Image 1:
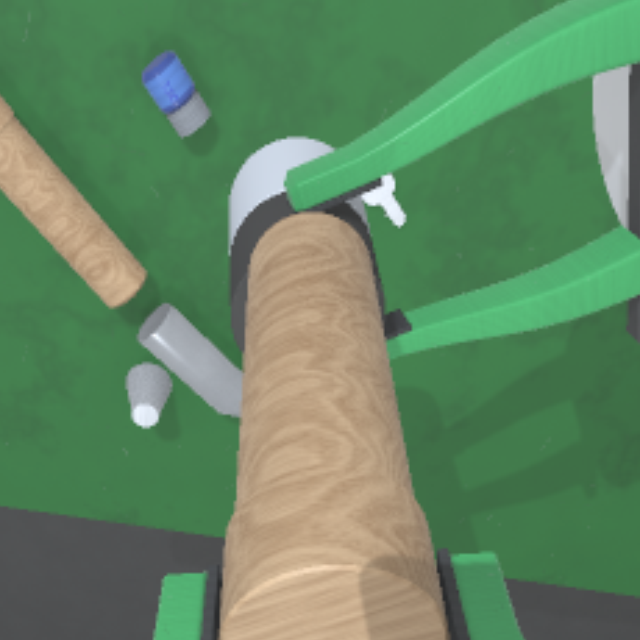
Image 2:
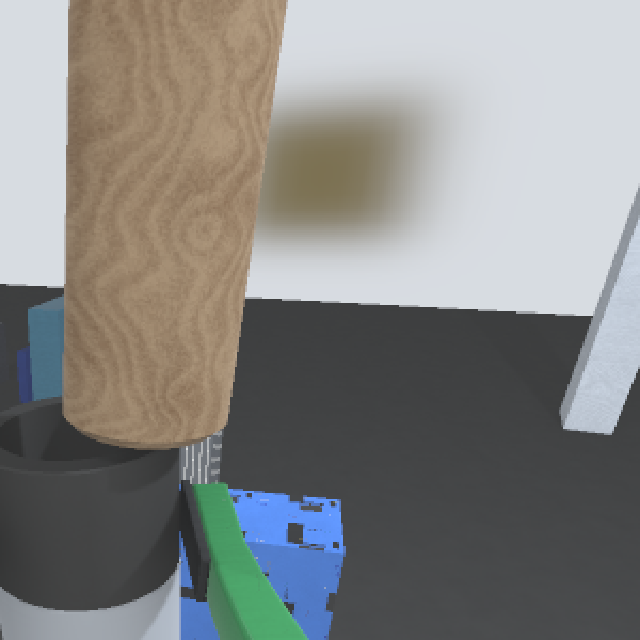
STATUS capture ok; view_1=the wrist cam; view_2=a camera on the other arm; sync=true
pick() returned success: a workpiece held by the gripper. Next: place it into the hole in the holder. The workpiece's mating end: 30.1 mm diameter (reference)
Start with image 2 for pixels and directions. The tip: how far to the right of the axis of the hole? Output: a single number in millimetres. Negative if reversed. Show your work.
Tip at (143, 422), hole at (73, 427)
Gap along the axis ≈ 1.4 mm
Pushed straight in, it lands at (143, 429)
Its miss has a component of 69.6 px to the right
Scale that way ≈ 5.27 px/mm
Offset = 69.6 / 5.27 = 13.2 mm
=> +13.2
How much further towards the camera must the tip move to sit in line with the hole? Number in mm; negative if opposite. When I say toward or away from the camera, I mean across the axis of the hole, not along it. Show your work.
Image 2: tip at (143, 422), hole at (73, 427)
Image 1: tip at (309, 272), hole at (308, 318)
Let g be the gap along the axis, d the offset away from image 2's camera, and s the offset to the right in image 2
s ≈ 13.2 mm
In image 2 it looks -0.2 mm out along the axis: 0.93 g + 0.37 d - 0.02 s = -0.2
In image 1 it looks 1.7 mm across the axis (right is positive): -0.99 d - 0.12 s = 1.7
Solving: g = 1.4 mm, d = -3.3 mm
=> -3.3
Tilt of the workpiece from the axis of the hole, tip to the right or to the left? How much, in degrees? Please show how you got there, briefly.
Tip at (143, 422)
50 mm back along its center line: (167, 106)
If it were straight, that would be at (133, 108)
The difference has a component of 34.6 px to the right
At about 6.8 px/mm, that's 34.6 / 6.8 = 5.1 mm
Its back end leans asin(5.1 / 50) = 6° that way, so its tip points to the left
=> 6 deg left
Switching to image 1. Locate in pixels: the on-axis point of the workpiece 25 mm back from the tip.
(312, 319)
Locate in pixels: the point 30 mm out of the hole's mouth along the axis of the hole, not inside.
(316, 388)
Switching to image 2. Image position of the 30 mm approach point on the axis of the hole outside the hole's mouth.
(59, 264)
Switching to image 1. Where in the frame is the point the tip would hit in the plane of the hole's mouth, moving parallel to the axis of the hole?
(309, 269)
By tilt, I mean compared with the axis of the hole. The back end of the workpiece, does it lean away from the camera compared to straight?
No
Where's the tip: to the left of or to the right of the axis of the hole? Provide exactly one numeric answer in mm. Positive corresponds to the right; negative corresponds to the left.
+1.8
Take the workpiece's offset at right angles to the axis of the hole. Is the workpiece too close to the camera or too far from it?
Too close
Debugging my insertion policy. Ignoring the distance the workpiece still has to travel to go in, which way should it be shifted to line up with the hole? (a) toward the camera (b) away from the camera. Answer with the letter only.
b
